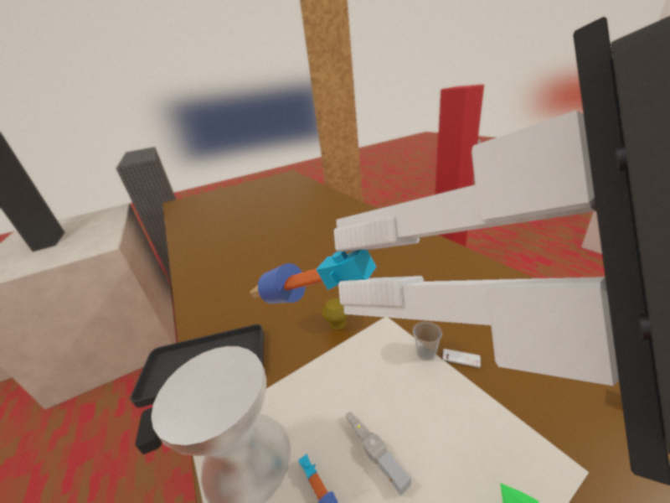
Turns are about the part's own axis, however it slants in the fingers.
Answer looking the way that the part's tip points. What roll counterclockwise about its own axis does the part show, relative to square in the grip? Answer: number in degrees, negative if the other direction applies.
+29
